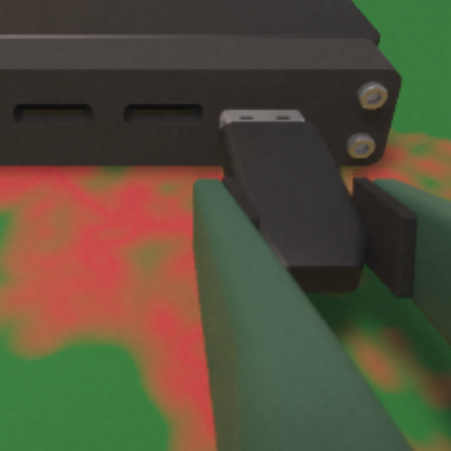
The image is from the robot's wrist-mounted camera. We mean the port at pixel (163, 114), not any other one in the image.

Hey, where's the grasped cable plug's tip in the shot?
(260, 119)
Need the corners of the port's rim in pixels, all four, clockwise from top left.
(123, 104), (204, 104), (202, 125), (123, 125)
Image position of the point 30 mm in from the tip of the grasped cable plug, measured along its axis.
(301, 233)
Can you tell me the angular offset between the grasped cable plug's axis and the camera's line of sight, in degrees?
36 deg
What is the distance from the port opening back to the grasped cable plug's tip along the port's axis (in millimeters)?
5.4 mm
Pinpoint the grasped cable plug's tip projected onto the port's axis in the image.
(165, 130)
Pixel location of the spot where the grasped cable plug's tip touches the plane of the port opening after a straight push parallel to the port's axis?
(254, 104)
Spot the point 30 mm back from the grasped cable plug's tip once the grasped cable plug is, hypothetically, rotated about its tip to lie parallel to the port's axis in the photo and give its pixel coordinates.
(301, 233)
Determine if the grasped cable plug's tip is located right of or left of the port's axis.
right
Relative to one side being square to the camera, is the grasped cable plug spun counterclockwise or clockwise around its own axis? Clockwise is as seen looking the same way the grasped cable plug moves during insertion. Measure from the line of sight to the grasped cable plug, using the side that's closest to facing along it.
clockwise
